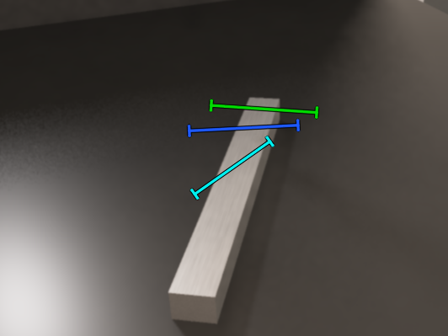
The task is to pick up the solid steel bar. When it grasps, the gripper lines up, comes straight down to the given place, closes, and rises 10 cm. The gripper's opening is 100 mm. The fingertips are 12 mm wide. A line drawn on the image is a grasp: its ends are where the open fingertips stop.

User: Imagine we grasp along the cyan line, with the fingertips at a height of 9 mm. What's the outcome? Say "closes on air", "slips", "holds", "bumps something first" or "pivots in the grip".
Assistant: bumps something first
